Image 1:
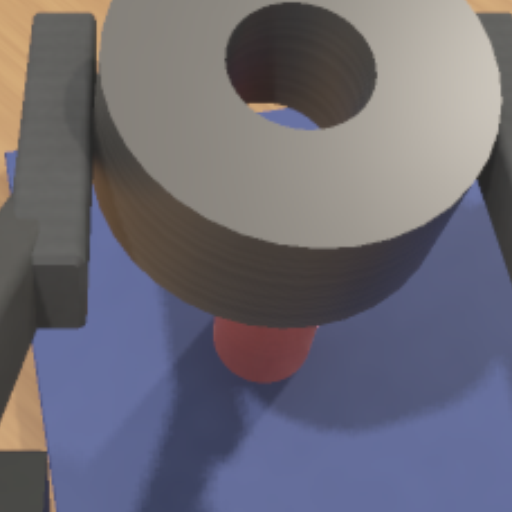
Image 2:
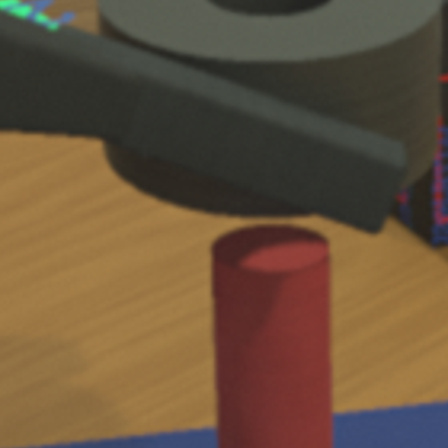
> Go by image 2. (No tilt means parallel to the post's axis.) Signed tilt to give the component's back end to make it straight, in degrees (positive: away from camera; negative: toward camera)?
+4.5°
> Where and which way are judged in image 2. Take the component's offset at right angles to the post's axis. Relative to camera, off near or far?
Far
